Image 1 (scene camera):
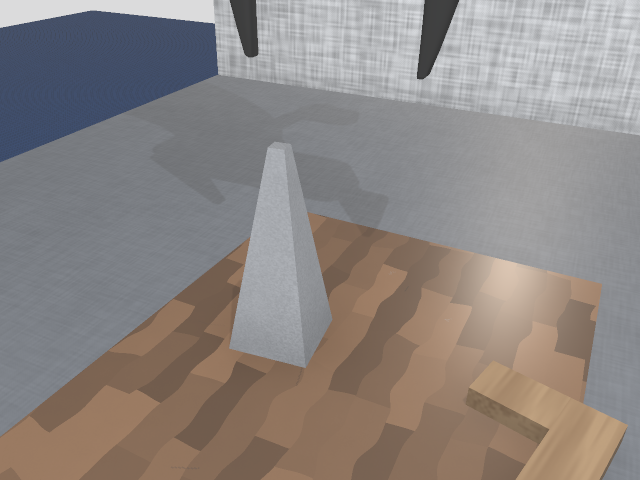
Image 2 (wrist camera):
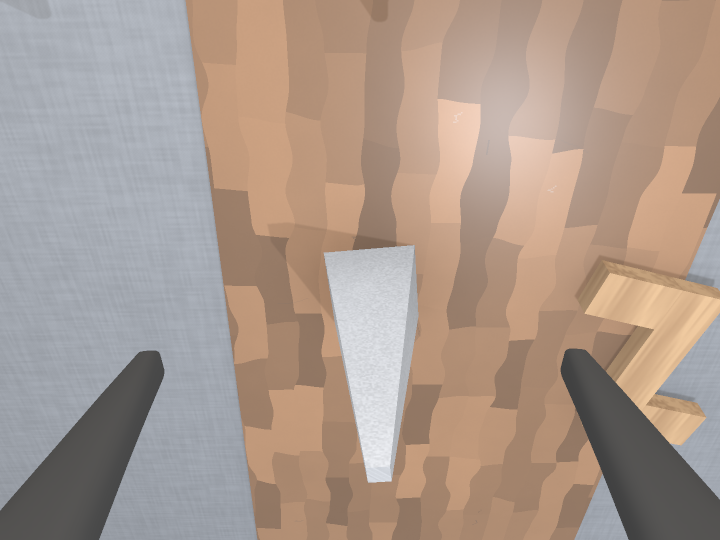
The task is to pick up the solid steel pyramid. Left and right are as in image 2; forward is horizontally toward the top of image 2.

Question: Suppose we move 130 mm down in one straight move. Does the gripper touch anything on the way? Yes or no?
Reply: No

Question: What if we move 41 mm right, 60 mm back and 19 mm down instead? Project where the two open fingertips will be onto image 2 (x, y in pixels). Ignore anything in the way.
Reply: (333, 450) and (632, 449)

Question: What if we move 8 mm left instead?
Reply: (132, 362) and (532, 360)

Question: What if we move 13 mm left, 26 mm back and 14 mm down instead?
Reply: (147, 391) and (486, 390)
